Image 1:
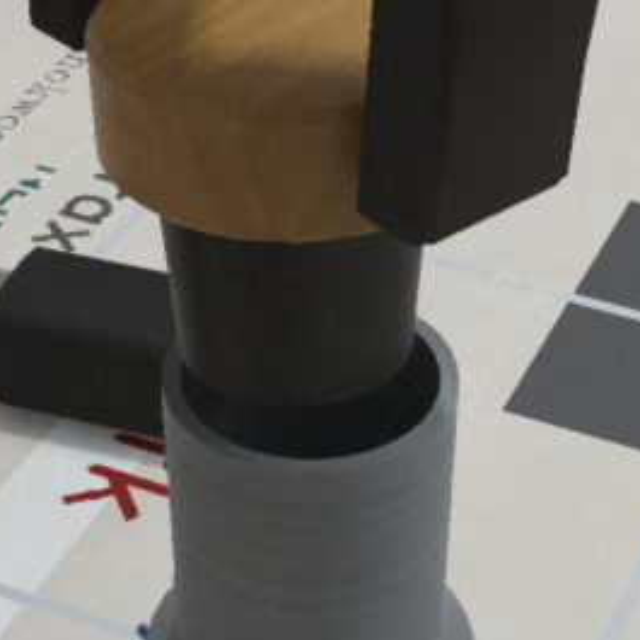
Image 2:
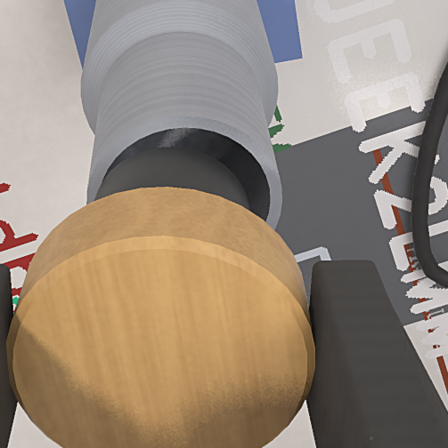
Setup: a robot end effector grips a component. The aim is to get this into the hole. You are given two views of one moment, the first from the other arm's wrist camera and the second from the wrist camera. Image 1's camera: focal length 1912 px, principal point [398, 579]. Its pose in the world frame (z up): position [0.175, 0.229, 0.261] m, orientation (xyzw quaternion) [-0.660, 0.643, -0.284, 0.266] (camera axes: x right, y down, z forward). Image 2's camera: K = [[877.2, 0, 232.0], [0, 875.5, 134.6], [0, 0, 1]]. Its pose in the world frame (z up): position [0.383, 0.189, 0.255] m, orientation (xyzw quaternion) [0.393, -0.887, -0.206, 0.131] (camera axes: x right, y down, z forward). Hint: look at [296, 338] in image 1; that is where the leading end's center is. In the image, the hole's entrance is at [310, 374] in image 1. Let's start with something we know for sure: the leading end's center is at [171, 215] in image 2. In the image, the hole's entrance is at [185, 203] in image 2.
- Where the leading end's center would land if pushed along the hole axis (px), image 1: [296, 365]
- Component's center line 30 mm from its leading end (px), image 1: [289, 59]
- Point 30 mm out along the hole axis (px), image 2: [191, 333]

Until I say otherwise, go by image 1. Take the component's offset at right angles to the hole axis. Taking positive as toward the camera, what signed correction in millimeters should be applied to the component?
+1.5 mm

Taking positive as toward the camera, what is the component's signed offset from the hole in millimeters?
-1.5 mm
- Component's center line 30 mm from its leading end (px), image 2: [162, 348]
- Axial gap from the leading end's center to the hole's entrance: 3.4 mm
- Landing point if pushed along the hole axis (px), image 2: [171, 203]

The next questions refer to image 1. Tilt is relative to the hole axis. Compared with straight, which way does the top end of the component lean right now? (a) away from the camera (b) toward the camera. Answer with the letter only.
a
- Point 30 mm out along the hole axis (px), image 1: [311, 110]

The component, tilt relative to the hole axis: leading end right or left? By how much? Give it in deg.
Right, 0.9 degrees
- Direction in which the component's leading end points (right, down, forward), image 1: [-0.02, 0.75, 0.66]

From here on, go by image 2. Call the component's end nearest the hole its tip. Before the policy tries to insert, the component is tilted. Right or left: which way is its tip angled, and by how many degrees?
Right, 2.6 degrees

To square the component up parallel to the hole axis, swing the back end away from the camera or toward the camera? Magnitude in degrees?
Away, 1.4 degrees
